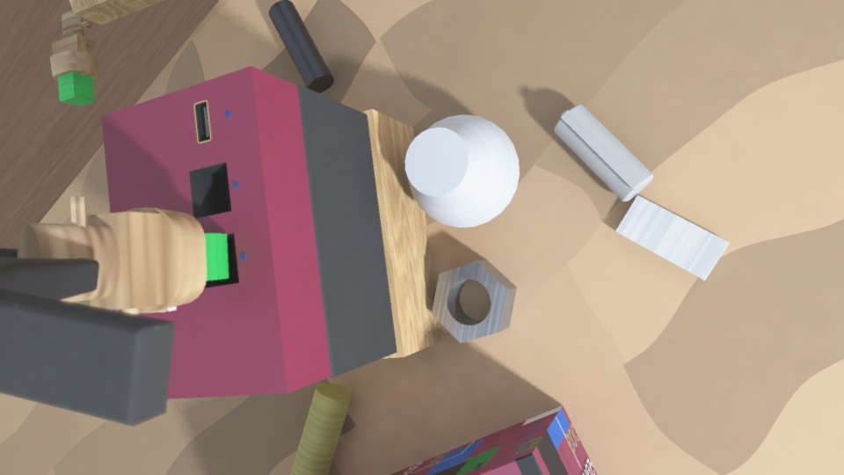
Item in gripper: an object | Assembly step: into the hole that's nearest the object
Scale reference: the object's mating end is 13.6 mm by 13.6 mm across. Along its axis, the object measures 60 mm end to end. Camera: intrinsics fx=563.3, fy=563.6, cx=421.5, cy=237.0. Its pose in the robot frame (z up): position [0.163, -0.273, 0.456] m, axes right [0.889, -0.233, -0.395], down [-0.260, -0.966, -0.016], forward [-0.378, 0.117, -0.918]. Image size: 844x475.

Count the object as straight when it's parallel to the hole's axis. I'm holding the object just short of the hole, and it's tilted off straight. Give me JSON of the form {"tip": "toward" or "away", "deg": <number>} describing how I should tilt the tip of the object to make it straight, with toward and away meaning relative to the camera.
{"tip": "toward", "deg": 8}
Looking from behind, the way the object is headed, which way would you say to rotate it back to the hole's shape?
Counterclockwise.
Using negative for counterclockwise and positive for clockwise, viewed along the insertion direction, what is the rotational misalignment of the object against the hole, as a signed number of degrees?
+5°
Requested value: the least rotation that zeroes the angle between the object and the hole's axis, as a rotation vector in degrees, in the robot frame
[-3, -8, 0]
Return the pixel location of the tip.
(209, 257)
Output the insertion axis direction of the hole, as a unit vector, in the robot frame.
[0.00, 0.00, -1.00]
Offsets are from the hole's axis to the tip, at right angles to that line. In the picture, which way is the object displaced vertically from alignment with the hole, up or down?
Up
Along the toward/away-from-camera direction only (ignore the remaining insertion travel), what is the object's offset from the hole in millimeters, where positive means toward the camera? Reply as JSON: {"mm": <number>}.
{"mm": -1}
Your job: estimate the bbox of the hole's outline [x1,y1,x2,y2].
[196, 232, 239, 288]
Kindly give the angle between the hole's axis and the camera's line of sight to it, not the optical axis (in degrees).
43
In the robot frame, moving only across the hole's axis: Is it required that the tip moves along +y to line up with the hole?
No
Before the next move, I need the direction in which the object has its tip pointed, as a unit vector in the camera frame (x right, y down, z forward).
[0.26, 0.01, 0.97]
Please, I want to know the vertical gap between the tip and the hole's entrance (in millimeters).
2
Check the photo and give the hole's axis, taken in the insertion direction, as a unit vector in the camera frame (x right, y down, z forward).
[0.40, 0.02, 0.92]
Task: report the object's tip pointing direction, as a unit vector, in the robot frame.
[-0.14, 0.05, -0.99]
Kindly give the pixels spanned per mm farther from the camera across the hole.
2.5
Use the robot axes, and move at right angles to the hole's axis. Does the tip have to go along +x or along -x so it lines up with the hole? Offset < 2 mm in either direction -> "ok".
ok
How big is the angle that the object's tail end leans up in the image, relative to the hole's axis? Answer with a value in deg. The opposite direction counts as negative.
-1
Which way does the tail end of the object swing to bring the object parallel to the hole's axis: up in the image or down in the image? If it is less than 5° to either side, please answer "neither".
neither
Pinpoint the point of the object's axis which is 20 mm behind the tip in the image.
(164, 259)
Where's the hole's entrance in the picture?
(217, 261)
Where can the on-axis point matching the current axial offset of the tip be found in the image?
(213, 261)
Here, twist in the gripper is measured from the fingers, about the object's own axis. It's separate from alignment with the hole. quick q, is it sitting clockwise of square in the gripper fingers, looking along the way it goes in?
no
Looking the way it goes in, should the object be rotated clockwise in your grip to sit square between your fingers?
Yes
